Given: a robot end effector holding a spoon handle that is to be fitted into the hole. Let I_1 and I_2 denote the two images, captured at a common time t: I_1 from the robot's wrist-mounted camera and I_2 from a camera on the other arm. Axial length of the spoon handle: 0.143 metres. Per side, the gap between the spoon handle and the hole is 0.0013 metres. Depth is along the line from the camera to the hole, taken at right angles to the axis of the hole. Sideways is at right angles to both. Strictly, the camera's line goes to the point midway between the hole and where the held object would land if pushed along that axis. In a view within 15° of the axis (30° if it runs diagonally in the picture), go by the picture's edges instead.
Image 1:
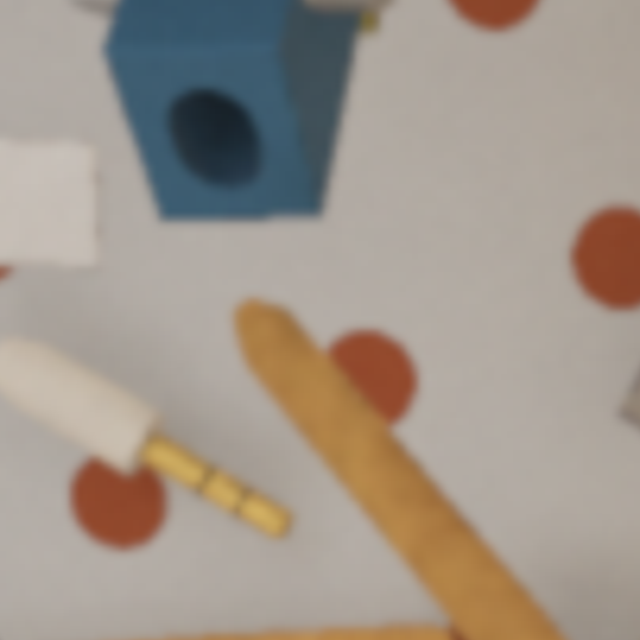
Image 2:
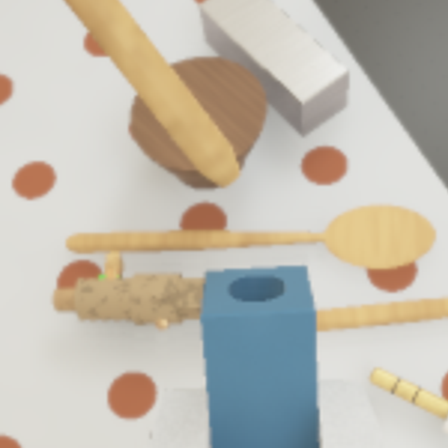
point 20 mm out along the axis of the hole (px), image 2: (249, 157)
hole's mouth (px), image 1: (216, 140)
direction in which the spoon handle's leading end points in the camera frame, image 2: [0.61, 0.71, 0.35]
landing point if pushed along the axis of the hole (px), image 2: (236, 266)

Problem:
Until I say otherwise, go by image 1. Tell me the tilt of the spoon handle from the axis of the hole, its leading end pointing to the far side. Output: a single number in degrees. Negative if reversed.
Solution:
16
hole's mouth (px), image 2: (256, 288)

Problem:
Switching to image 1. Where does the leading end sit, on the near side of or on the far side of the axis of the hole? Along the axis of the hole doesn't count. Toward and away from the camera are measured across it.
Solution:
far side
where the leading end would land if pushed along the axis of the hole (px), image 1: (272, 228)
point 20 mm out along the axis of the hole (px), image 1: (182, 271)
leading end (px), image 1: (252, 320)

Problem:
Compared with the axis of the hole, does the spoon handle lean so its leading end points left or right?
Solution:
left
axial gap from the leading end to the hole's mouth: 14.4 mm
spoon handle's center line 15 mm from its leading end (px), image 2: (170, 101)
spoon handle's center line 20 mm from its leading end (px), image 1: (346, 434)
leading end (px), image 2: (231, 179)

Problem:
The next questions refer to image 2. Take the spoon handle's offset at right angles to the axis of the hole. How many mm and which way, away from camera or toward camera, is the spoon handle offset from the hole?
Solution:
10.1 mm away from the camera.

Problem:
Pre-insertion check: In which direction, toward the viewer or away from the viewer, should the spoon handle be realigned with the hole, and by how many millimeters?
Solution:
Toward the viewer, 10.1 mm
